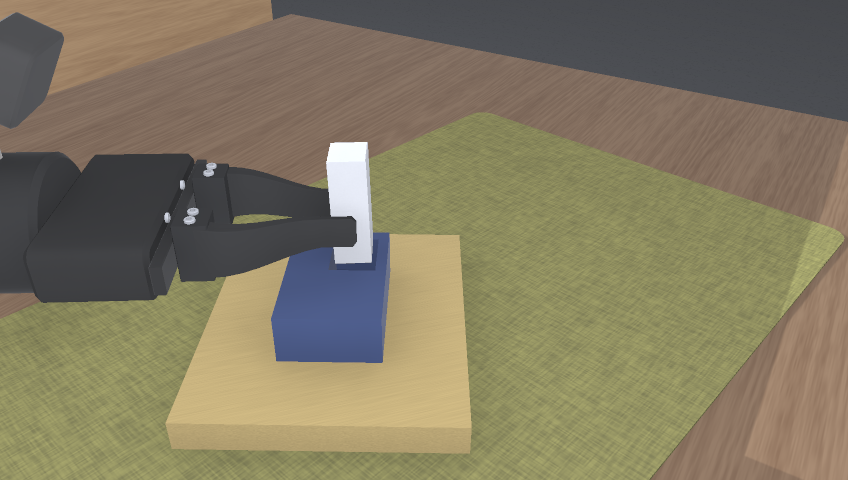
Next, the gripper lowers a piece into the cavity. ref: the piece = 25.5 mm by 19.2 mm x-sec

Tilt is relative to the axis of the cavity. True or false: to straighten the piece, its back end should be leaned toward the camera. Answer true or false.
true

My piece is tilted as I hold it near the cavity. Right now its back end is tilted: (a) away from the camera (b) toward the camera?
a

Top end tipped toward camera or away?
away

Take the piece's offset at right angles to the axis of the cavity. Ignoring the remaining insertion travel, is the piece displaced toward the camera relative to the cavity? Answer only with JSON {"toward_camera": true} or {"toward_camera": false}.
{"toward_camera": false}

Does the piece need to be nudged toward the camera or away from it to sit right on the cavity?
Toward it
